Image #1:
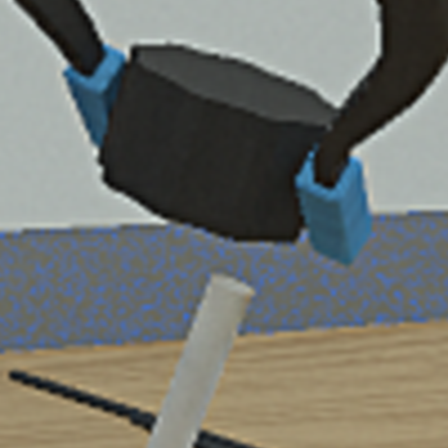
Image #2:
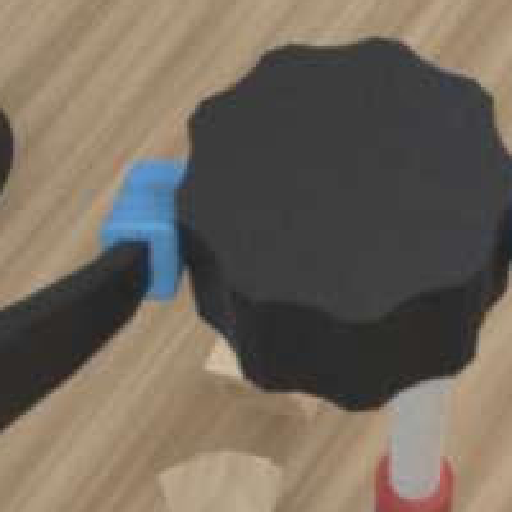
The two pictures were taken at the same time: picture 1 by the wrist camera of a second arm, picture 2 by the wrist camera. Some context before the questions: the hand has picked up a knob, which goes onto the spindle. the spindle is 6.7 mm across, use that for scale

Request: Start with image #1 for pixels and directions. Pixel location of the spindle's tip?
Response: (232, 284)
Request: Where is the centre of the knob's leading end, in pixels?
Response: (200, 199)
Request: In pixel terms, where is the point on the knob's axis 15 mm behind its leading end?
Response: (231, 105)
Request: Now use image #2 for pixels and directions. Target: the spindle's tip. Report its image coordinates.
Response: (427, 305)
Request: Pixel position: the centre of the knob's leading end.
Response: (349, 269)
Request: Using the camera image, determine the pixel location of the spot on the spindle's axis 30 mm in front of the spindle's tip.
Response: (439, 133)
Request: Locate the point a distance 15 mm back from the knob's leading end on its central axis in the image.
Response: (347, 189)
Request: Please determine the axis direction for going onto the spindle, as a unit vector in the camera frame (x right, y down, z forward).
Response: [0.00, 0.62, 0.78]
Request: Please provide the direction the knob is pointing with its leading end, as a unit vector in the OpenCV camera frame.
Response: [0.01, 0.57, 0.82]
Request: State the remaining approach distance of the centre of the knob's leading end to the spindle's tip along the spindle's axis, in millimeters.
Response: 10.3 mm
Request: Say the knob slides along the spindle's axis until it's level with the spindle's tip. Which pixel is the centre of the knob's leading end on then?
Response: (349, 322)
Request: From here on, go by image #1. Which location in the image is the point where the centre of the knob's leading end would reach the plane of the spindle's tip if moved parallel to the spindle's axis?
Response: (177, 261)
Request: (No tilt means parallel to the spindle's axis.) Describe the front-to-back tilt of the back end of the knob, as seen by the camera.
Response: Leaning toward the camera
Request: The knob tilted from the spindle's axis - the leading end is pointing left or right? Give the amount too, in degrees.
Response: Right, 2 deg
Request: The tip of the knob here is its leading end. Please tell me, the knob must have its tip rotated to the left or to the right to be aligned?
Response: To the left.
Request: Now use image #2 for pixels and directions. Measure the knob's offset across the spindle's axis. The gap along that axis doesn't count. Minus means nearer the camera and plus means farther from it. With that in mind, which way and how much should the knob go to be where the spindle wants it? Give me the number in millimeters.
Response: +2.7 mm
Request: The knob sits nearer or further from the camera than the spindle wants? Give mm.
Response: Nearer, 2.7 mm.
